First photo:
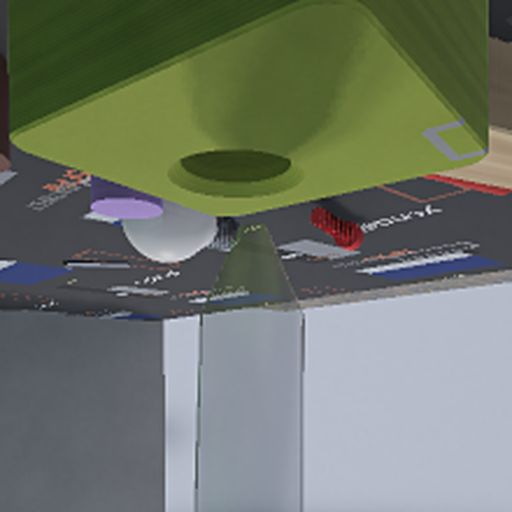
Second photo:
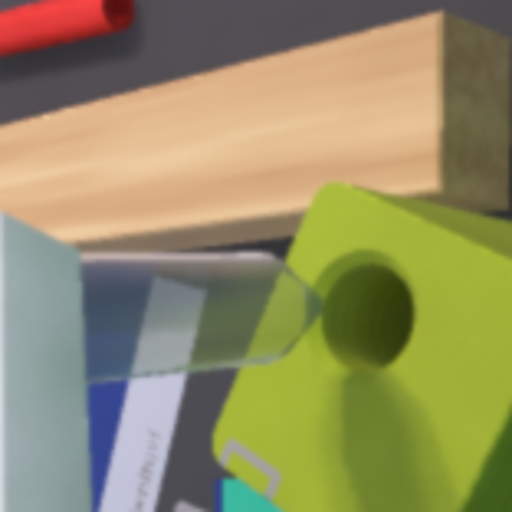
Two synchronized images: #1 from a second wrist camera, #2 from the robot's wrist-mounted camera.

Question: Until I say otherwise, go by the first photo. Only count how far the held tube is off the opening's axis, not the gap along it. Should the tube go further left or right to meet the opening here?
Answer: left

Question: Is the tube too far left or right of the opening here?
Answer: right

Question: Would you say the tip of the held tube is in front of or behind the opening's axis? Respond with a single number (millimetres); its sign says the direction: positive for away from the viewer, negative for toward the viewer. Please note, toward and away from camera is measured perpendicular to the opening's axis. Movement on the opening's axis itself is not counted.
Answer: +2.3

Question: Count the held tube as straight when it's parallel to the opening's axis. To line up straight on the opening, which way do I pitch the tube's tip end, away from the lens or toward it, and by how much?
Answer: Toward the lens, 8°

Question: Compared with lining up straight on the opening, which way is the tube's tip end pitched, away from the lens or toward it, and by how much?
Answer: Away from the lens, 8°

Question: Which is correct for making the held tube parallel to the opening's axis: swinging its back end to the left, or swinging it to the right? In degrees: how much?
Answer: 1 degree right

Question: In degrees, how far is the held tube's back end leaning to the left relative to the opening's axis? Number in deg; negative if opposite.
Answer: +1
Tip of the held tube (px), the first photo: [253, 227]
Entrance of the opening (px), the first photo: [236, 176]
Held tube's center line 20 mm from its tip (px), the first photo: [251, 375]
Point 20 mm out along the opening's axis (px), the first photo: [237, 331]
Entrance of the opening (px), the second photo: [359, 316]
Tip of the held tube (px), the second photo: [312, 305]
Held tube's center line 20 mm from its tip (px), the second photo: [219, 311]
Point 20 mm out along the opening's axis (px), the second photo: [259, 303]
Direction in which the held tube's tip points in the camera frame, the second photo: [0.72, -0.06, 0.69]
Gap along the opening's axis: 6.0 mm
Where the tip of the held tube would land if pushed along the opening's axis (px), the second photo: [340, 309]
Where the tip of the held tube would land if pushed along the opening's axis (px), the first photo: [253, 182]

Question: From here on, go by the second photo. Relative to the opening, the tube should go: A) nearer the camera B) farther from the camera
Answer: A

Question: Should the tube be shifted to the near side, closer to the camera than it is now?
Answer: Yes

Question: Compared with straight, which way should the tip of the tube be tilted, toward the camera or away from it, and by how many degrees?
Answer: Toward the camera, 6°
